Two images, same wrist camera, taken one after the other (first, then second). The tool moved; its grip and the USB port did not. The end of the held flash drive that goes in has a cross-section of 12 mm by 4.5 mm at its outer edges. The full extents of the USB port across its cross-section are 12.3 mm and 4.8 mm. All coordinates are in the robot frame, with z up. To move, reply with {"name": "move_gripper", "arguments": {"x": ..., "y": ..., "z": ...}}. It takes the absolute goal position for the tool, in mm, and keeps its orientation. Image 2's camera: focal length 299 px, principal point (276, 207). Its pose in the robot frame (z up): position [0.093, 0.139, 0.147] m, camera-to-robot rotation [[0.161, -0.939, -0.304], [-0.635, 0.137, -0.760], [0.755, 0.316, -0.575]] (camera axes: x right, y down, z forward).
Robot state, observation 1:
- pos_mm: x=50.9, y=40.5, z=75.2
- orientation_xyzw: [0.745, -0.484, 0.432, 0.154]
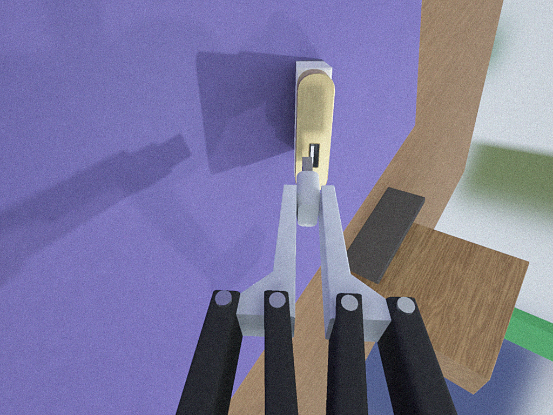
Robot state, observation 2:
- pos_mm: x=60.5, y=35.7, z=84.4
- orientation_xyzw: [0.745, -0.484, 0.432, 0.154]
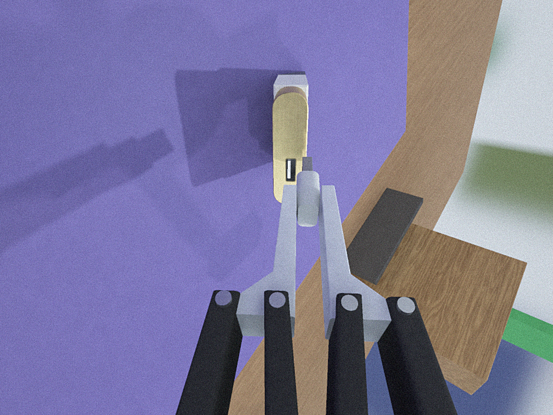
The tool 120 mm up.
{"name": "move_gripper", "arguments": {"x": 60.5, "y": 35.7, "z": 204.4}}

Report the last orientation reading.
[0.745, -0.484, 0.432, 0.154]

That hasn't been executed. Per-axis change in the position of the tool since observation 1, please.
x=9.6, y=-4.8, z=9.2
